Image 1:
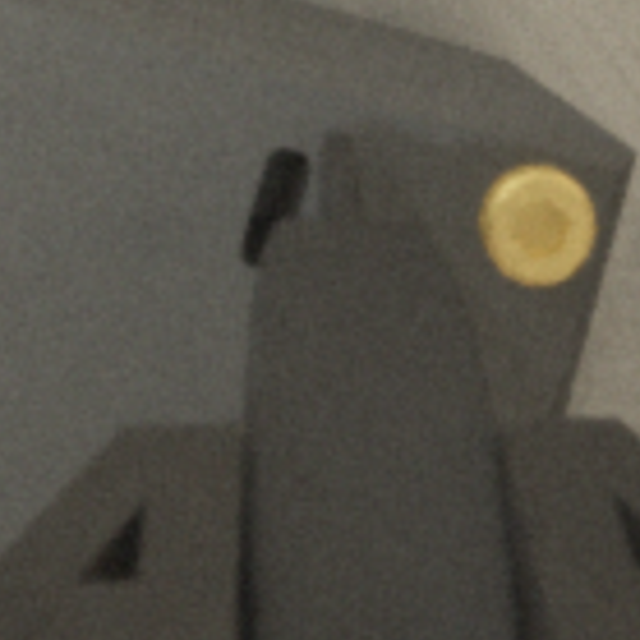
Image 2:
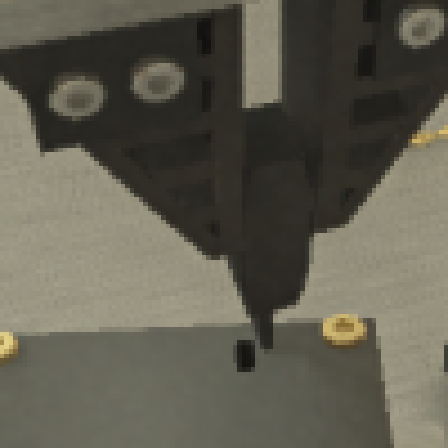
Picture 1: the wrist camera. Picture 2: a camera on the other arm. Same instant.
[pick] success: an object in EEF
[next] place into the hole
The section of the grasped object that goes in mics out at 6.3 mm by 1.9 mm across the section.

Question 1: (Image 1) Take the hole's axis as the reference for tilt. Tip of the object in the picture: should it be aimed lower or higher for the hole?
lower
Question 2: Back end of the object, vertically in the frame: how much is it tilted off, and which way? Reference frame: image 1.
16.0°, down
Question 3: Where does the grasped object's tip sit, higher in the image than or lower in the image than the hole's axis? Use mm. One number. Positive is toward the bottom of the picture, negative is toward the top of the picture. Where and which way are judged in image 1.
-2
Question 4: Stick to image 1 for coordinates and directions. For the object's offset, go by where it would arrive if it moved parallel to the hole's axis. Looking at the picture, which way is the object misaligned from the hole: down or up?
Up
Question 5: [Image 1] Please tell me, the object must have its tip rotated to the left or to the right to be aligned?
To the left.
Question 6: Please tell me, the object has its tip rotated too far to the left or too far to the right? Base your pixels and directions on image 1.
Too far to the right.
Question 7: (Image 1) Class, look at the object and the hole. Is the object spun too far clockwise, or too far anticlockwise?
anticlockwise
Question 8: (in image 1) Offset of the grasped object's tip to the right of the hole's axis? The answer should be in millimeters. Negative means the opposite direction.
3
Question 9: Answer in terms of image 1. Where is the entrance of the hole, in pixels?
(276, 209)
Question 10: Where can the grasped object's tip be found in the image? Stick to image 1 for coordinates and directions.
(336, 177)
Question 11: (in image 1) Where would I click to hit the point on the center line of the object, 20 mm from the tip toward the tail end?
(353, 391)
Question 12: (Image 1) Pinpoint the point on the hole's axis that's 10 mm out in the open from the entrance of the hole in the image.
(285, 254)
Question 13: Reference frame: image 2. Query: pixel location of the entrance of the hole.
(245, 355)
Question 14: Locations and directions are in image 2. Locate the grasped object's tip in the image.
(262, 334)
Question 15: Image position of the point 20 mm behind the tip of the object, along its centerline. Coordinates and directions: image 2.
(262, 257)
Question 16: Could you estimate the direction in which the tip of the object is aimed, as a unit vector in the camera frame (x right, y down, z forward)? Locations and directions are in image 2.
[-0.10, 0.59, 0.80]
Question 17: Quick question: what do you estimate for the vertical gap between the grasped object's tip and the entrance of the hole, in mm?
1 mm
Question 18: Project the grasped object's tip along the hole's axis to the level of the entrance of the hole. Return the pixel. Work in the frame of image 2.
(262, 341)
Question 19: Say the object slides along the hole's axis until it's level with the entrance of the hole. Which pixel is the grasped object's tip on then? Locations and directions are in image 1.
(334, 172)
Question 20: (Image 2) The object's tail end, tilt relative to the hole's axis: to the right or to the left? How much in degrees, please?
right, 1.5°
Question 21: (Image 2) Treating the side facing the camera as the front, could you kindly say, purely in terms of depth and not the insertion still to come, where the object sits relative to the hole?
Behind it
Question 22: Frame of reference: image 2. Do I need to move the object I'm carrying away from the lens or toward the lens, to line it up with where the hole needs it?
I need to move it toward the lens.
